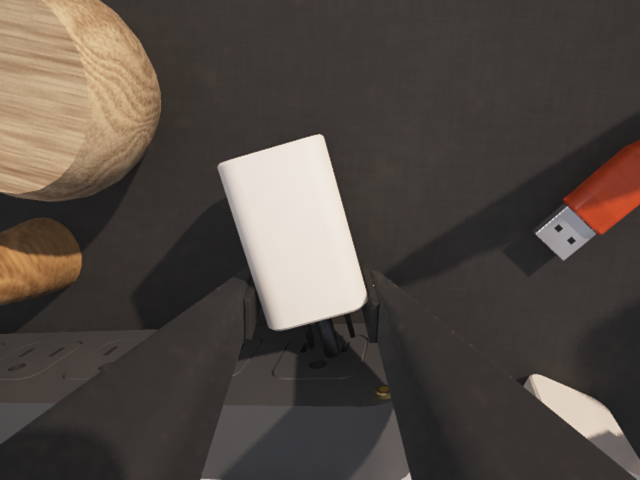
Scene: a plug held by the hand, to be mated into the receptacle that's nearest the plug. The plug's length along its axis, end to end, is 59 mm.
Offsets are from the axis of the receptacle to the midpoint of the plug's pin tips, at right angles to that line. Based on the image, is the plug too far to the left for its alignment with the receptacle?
No
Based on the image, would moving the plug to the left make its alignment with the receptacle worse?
No
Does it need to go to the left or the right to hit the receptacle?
left
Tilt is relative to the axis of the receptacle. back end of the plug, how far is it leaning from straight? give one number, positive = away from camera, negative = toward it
+3°
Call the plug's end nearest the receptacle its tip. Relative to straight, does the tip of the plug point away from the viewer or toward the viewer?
toward
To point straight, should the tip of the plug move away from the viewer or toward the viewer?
away
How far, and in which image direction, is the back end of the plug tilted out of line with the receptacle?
9° to the left
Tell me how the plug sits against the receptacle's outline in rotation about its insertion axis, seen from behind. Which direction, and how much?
Counterclockwise, 12 degrees
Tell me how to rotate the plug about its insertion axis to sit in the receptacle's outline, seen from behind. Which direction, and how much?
Clockwise, 12 degrees
